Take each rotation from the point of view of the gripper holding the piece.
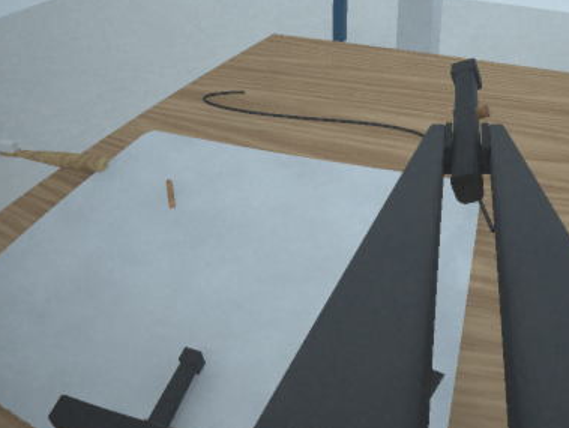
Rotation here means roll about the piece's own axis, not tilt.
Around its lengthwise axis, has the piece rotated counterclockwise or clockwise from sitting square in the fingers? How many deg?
counterclockwise, 17°

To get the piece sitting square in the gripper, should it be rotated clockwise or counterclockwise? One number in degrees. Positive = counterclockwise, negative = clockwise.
-17

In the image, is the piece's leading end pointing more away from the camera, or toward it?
away
